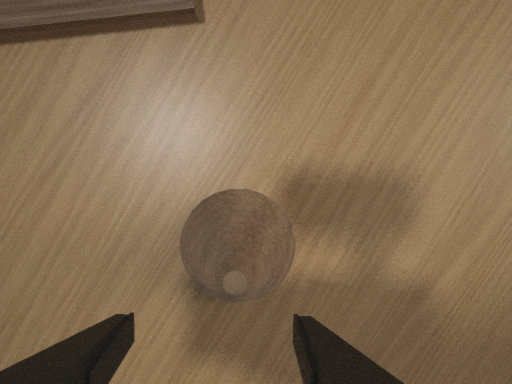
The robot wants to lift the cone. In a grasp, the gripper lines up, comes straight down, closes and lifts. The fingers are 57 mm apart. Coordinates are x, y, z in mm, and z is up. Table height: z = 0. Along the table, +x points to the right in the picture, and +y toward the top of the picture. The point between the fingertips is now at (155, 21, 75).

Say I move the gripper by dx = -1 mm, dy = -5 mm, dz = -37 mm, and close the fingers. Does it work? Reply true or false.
false

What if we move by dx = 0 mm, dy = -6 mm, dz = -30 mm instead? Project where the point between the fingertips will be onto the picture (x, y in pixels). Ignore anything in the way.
(220, 309)

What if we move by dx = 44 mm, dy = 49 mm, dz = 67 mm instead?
(445, 229)

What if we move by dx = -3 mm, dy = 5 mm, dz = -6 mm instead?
(206, 306)
